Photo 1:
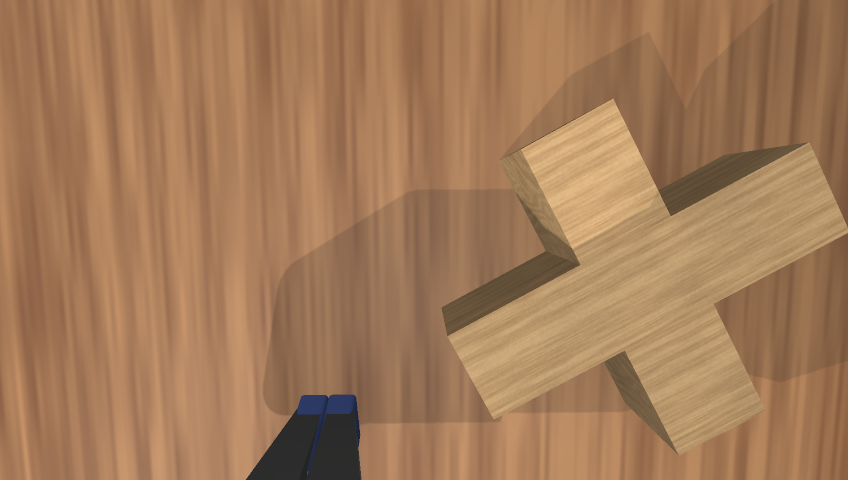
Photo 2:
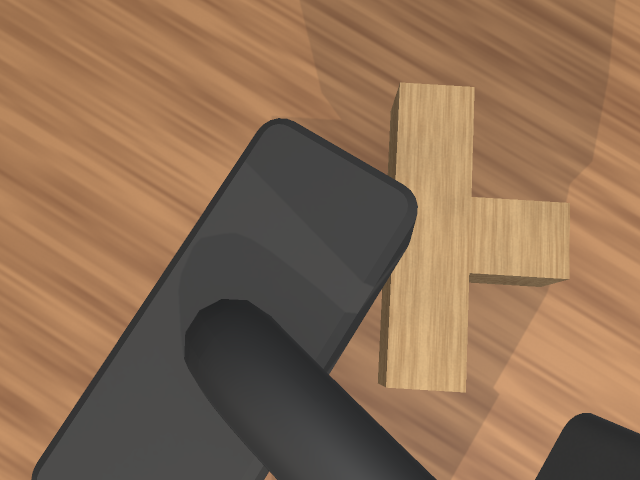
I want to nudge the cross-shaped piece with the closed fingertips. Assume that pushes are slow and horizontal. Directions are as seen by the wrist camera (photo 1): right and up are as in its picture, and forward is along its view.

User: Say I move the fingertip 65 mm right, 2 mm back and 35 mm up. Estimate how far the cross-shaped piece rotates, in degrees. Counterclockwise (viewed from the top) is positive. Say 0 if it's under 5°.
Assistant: 0

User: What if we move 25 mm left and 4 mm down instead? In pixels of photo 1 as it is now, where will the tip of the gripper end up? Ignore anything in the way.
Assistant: (255, 428)
